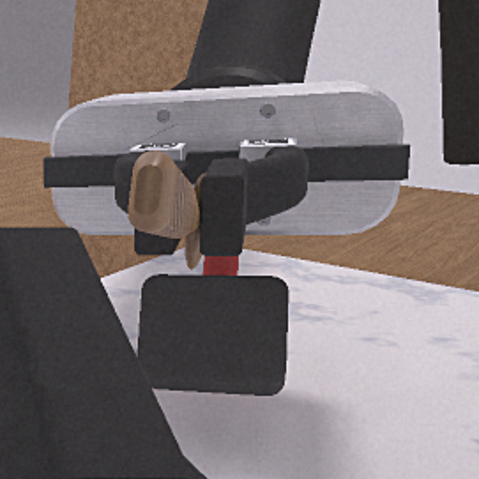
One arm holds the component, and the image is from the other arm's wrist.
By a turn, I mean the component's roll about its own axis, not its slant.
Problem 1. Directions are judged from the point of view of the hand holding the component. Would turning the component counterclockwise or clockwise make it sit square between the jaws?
clockwise
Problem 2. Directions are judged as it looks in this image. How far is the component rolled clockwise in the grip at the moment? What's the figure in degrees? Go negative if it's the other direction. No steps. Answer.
+5.6
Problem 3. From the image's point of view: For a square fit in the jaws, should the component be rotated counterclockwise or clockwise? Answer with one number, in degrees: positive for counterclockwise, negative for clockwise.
+5.6
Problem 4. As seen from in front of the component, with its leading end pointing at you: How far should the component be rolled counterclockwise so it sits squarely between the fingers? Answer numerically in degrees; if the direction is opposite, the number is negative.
+5.6
